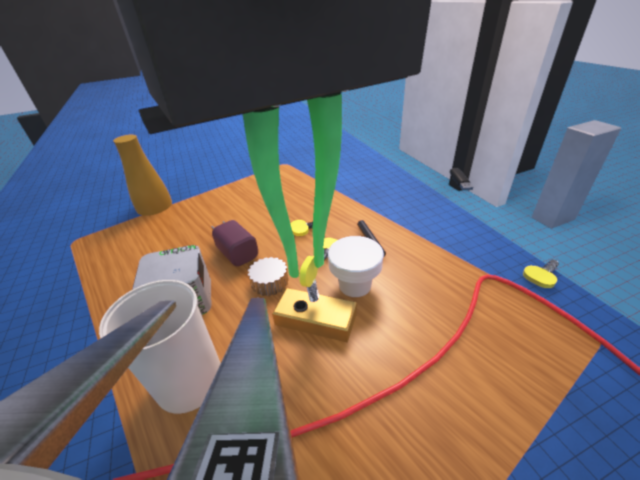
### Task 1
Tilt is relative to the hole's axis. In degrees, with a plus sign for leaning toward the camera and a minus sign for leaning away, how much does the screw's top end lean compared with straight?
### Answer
-6°
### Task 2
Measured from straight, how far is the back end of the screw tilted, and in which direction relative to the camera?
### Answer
6°, away from the camera
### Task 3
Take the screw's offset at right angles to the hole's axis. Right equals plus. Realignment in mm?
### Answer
-11 mm
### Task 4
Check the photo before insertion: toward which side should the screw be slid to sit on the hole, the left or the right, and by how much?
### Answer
The left, 11 mm
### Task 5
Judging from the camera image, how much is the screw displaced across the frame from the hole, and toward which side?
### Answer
11 mm toward the right
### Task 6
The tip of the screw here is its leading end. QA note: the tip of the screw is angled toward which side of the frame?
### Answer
Right
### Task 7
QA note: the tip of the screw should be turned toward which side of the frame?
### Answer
Left
